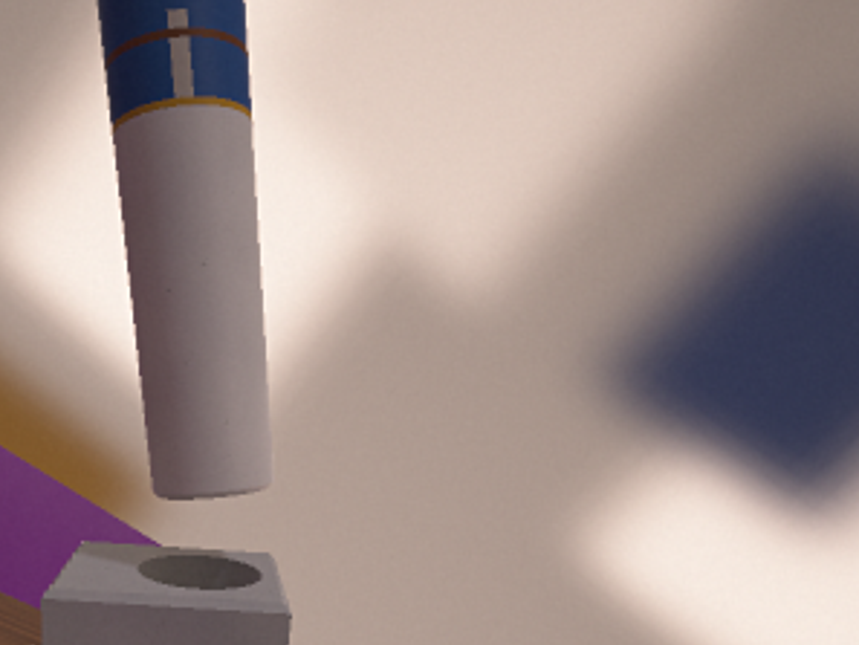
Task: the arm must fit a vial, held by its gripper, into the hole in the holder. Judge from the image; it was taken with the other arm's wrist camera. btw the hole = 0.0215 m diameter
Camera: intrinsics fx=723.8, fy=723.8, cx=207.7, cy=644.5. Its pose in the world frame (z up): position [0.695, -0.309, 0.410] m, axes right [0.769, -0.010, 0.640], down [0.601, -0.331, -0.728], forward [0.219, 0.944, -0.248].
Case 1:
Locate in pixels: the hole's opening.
(200, 570)

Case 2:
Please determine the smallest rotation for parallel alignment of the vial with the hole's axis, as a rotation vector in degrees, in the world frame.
[3, 9, 2]

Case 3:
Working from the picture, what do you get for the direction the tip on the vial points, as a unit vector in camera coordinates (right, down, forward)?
[0.09, 0.95, 0.31]

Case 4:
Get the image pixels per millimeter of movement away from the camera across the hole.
1.6

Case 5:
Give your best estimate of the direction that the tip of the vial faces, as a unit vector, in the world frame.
[0.71, -0.03, -0.71]

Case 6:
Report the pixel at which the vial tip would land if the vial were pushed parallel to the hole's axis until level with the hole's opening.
(209, 564)

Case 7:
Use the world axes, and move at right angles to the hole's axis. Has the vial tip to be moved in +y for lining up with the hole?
No

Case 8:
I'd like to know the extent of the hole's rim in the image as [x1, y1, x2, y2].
[137, 555, 262, 589]

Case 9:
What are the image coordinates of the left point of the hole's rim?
(138, 566)

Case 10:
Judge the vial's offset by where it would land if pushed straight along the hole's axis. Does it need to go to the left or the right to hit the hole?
left

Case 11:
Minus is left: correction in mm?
-1.5 mm

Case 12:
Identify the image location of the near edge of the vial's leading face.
(213, 498)

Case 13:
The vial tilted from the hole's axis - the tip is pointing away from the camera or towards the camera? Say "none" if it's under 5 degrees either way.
none

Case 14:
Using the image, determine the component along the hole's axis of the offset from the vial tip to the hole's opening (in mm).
12.9

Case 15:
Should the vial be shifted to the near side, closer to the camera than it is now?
Yes

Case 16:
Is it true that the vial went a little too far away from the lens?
Yes

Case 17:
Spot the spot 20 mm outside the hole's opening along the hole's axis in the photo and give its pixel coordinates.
(207, 452)

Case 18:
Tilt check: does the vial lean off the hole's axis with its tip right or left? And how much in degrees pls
9 degrees right
